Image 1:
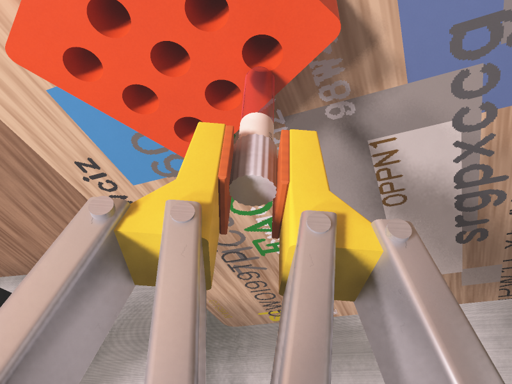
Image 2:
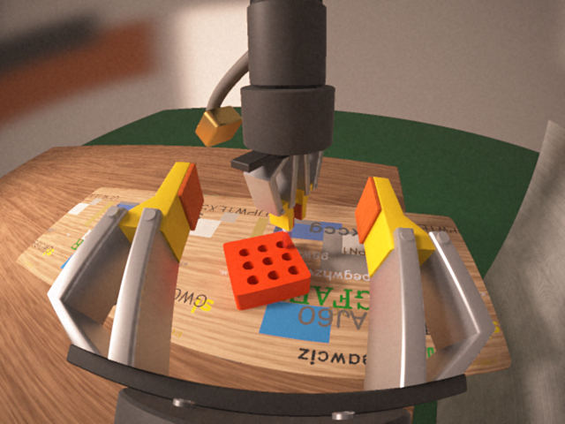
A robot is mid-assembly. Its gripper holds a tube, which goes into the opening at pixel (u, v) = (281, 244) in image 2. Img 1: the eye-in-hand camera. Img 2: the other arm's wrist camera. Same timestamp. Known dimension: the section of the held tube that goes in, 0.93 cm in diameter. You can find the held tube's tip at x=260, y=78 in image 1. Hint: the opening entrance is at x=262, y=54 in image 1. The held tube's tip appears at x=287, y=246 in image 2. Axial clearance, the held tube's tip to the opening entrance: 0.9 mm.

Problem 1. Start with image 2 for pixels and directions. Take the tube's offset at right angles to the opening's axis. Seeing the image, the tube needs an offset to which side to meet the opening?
The left

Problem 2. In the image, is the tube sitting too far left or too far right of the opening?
Right

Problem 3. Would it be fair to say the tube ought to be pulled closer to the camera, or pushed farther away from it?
pushed

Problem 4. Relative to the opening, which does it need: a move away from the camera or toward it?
away

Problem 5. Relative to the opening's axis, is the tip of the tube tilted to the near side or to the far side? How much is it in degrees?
0 degrees

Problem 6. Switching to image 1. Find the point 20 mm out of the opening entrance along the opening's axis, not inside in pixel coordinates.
x=259, y=94

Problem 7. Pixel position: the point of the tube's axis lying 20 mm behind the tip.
x=257, y=119

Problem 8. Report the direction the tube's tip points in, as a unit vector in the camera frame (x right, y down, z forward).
[0.04, -0.76, 0.65]

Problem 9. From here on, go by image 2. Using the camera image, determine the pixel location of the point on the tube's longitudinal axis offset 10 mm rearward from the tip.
x=287, y=239

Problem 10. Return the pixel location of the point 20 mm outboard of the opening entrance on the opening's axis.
x=281, y=229

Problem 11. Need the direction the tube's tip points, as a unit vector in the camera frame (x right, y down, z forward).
[0.02, 0.84, 0.54]

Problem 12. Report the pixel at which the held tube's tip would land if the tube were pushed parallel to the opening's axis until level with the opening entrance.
x=287, y=247

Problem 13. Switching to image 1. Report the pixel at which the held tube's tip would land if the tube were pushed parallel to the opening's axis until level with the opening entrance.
x=260, y=76

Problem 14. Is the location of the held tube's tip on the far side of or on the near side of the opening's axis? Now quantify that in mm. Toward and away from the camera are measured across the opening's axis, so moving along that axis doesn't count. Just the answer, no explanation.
7.9 mm to the far side
